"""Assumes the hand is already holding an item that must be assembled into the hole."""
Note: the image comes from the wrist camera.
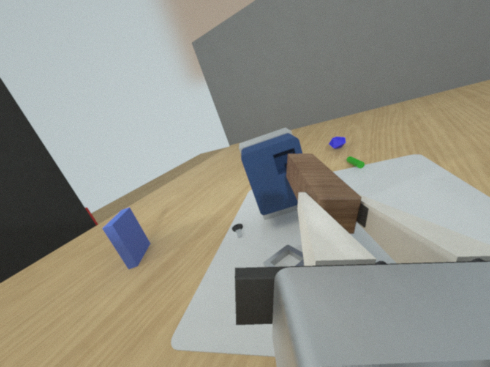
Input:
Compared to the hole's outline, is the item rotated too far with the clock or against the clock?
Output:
with
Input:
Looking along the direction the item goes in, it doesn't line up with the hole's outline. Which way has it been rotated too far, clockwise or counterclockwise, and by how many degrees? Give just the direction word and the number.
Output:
clockwise 19
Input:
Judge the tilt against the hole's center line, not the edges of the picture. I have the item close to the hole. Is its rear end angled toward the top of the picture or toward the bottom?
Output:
Bottom
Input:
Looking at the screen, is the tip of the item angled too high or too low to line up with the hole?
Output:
Too high
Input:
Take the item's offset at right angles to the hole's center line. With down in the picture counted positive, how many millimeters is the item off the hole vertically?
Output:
-4 mm
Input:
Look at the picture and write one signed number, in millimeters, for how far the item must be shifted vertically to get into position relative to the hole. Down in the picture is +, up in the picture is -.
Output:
+4 mm
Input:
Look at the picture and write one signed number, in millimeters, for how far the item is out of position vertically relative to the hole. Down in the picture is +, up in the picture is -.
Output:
-4 mm
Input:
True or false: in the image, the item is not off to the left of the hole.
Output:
True
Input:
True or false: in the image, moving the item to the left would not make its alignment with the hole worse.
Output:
True
